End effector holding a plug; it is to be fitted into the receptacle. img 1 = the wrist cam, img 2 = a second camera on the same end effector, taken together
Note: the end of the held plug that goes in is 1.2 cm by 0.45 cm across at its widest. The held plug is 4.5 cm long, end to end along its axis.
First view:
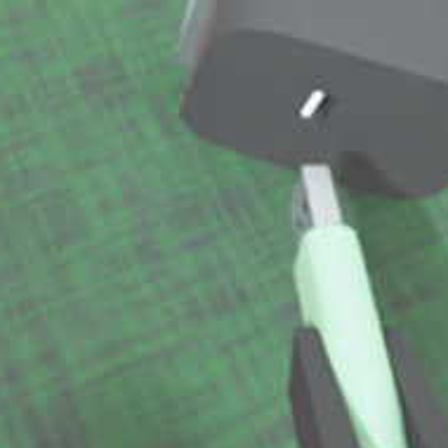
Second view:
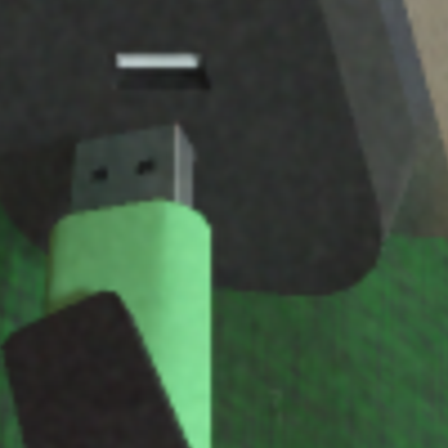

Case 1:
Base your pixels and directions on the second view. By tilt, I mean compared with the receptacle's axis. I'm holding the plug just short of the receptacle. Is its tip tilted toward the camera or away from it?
Toward the camera.
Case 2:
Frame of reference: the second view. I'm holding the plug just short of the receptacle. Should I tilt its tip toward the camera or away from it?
Away from the camera.
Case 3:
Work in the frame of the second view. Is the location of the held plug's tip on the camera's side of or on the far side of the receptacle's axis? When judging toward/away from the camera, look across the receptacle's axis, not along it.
camera's side
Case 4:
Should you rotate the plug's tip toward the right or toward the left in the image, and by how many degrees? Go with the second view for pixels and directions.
Toward the right, 20°
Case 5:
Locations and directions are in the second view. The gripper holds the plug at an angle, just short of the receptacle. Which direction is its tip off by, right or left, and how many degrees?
Left, 20 degrees
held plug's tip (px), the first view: (308, 185)
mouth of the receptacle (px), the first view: (316, 109)
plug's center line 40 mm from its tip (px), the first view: (364, 432)
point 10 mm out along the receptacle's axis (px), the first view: (308, 158)
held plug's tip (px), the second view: (134, 145)
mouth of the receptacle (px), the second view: (155, 71)
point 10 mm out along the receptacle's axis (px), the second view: (126, 114)
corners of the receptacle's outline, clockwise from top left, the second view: (102, 53), (200, 53), (211, 90), (113, 89)
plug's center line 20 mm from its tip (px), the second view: (125, 295)
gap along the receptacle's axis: 16.3 mm
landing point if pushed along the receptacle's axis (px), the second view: (181, 73)
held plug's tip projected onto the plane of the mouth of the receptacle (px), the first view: (322, 102)
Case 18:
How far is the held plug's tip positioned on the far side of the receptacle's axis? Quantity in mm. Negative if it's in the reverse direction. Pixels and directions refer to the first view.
-3.0
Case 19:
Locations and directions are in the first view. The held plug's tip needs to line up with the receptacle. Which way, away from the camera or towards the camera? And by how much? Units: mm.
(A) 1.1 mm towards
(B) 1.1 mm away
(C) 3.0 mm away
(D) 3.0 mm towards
C
